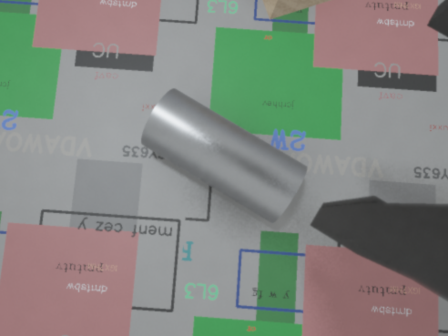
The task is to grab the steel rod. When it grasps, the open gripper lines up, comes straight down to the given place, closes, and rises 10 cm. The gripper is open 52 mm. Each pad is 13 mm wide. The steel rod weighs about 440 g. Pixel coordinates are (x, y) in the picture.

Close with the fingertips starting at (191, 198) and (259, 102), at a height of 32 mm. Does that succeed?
No
